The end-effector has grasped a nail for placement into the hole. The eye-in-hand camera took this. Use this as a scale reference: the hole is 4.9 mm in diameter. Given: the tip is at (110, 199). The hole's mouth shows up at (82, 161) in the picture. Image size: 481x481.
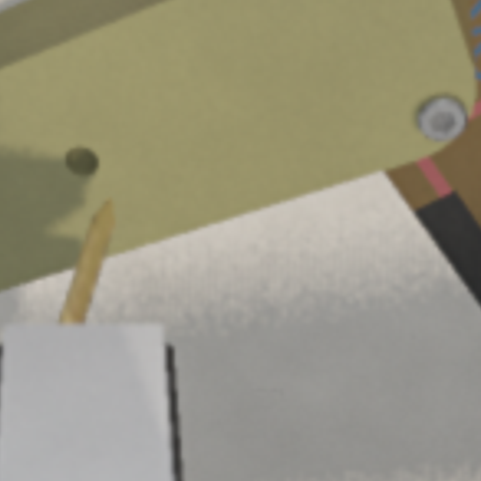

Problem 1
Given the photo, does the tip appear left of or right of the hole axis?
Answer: right
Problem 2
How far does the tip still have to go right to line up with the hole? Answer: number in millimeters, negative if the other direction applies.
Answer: -5.4
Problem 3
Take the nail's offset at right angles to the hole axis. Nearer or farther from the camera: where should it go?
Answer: farther
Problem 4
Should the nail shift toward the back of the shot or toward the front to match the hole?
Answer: Toward the back
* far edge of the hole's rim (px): (77, 175)
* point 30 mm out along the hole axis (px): (36, 294)
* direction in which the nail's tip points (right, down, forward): [0.19, -0.73, 0.66]
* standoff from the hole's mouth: 8.6 mm
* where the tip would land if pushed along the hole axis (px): (121, 164)
